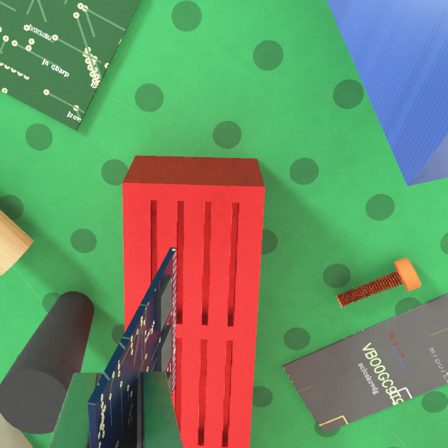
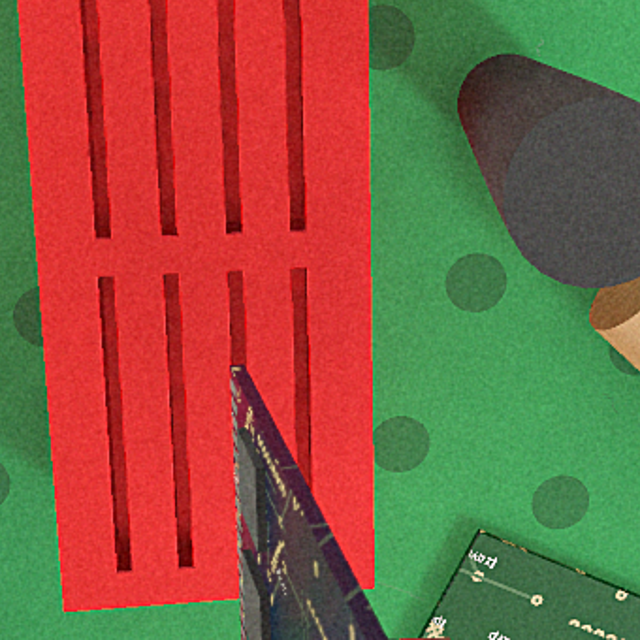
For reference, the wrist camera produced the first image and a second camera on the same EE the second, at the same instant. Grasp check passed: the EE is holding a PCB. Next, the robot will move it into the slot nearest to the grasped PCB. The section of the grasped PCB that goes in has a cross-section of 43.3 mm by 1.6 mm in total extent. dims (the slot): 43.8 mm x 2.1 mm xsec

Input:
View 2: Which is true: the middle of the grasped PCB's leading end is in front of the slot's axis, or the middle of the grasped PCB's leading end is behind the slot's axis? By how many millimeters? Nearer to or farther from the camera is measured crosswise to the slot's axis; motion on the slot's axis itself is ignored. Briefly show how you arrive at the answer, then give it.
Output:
View 2: leading end at [243, 541], slot at [240, 421]
View 1: leading end at [173, 319], slot at [179, 265]
Let g be the gap along the axis, d the offset away from view 2's camera, and s the offset to the right in view 2
s ≈ 0.0 mm
In view 2 it looks 13.7 mm out along the axis: 0.41 g + 0.91 d = 13.7
In view 1 it looks 14.7 mm out along the axis: 0.43 g - 0.9 d + 0.07 s = 14.7
Solving: g = 33.8 mm, d = -0.2 mm
Final answer: 0.2 mm in front
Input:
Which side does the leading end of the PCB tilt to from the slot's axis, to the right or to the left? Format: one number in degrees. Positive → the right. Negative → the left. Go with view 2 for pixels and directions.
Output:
-9
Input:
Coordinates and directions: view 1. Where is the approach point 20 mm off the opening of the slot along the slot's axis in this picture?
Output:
[176, 294]
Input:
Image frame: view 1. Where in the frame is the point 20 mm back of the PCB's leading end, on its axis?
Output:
[154, 364]
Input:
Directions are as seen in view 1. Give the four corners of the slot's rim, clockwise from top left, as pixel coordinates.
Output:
[177, 201], [184, 201], [182, 324], [175, 324]
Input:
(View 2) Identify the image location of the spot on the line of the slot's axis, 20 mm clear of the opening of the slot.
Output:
[242, 487]
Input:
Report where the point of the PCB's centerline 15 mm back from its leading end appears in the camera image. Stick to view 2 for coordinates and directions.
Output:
[268, 605]
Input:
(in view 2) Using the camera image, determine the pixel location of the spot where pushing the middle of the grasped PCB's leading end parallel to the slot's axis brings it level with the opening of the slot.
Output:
[241, 421]
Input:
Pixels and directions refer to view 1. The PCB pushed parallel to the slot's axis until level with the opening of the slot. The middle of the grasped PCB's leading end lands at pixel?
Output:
[179, 265]
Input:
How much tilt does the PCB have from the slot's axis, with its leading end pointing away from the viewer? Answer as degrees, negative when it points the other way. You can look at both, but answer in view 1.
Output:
-3
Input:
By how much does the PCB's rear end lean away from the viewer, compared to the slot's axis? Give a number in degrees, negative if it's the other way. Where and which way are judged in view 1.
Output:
3
